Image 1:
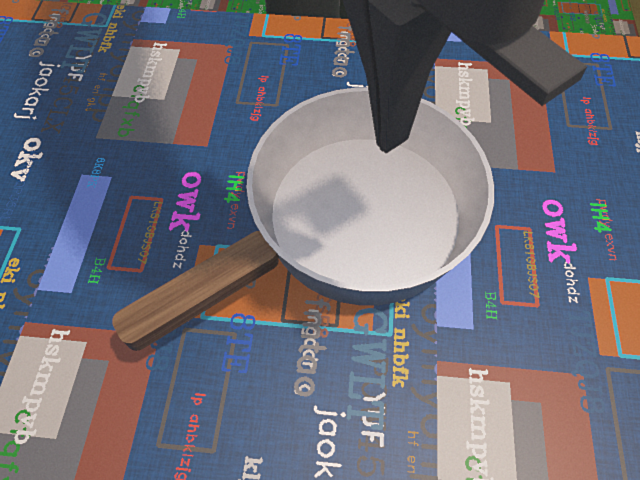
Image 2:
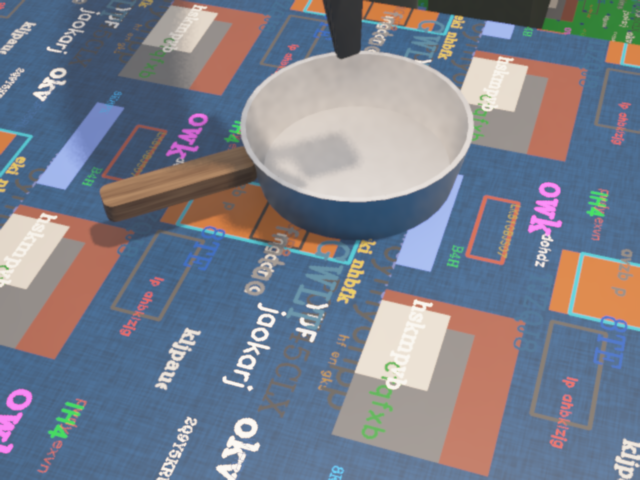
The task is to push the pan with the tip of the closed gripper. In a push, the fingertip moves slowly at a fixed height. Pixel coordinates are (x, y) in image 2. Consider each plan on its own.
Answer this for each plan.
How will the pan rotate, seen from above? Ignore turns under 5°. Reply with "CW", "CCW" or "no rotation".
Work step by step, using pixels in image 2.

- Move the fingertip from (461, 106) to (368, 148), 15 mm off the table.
Center of mass: (348, 155)
Looking along the push, its line passes 1 mm left of the center of mass.
That leaves almost no lever to turn it.
Answer: no rotation

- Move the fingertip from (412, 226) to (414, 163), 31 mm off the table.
Center of mass: (348, 155)
Looking along the push, its line passes 46 mm right of the center of mass.
Pushing on the right turns it counterclockwise.
Answer: CCW

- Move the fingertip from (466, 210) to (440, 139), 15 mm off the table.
Center of mass: (348, 155)
Looking along the push, its line passes 67 mm right of the center of mass.
Pushing on the right turns it counterclockwise.
Answer: CCW
